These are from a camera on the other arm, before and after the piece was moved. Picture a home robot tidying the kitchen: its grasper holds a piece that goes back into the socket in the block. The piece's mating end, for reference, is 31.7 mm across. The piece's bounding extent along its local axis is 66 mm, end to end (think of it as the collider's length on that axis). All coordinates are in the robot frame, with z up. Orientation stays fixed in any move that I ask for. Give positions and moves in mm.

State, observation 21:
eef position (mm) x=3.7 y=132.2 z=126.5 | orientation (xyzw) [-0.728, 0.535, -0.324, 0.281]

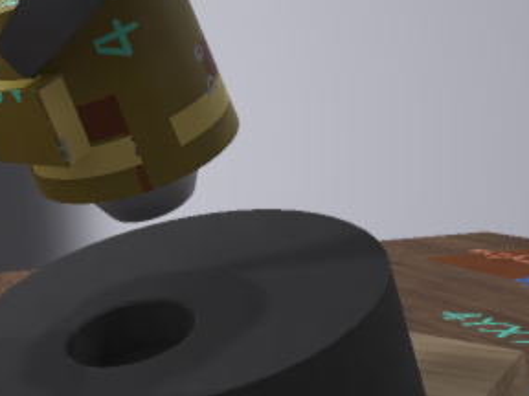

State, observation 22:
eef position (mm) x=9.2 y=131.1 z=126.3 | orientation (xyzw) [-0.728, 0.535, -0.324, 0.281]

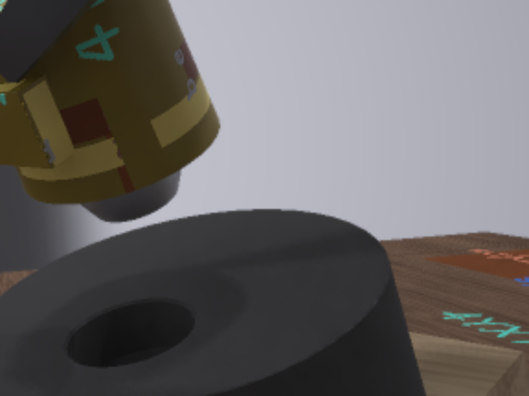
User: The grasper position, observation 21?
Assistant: x=3.7 y=132.2 z=126.5
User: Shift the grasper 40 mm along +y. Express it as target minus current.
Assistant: x=0.0 y=40.0 z=0.0
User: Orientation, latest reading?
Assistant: [-0.728, 0.535, -0.324, 0.281]
